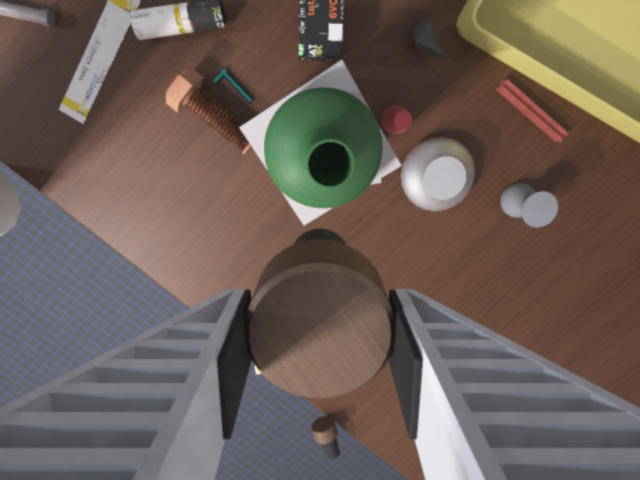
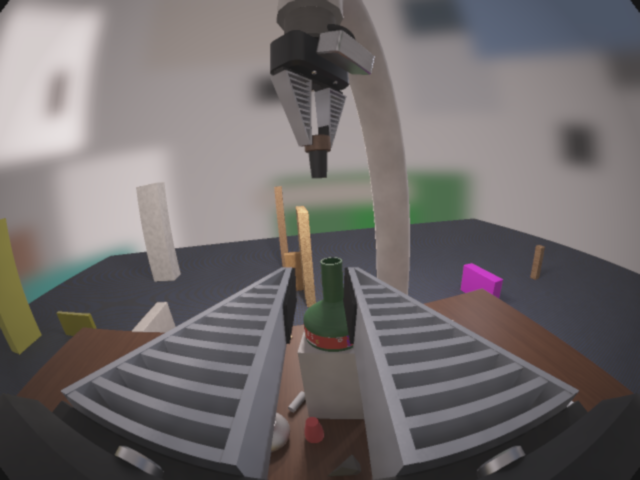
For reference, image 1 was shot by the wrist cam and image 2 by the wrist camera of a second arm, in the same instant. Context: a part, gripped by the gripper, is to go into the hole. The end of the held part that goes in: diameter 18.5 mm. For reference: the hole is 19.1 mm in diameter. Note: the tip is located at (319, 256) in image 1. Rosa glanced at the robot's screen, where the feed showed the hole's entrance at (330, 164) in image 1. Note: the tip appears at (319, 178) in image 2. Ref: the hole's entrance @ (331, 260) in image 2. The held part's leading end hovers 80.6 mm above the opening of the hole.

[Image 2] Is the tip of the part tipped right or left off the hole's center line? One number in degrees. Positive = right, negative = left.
-1
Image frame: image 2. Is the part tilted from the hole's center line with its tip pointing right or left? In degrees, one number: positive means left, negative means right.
1
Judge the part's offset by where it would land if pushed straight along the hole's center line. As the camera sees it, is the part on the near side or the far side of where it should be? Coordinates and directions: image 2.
the far side
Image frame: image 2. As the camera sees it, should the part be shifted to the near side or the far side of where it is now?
the near side
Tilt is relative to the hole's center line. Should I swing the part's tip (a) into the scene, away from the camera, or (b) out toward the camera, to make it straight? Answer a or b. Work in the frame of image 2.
a
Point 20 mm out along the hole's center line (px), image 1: (333, 171)
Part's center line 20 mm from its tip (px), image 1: (319, 287)
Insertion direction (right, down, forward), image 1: [-0.04, -0.29, 0.96]
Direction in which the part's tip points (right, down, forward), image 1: [0.00, -0.29, 0.96]
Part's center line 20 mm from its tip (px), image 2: (318, 158)
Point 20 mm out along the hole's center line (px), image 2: (330, 241)
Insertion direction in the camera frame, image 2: [0.07, 0.97, 0.25]
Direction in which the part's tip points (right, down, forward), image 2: [0.05, 0.97, 0.22]
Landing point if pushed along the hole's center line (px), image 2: (324, 256)
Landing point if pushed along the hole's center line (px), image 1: (313, 196)
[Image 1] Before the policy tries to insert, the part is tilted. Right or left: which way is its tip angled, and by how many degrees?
Right, 2 degrees
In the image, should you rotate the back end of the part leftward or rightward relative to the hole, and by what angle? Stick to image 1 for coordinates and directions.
Rightward, 2°
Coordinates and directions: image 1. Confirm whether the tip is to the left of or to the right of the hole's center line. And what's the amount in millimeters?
7.5 mm left
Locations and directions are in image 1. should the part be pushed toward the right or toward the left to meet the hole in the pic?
toward the right
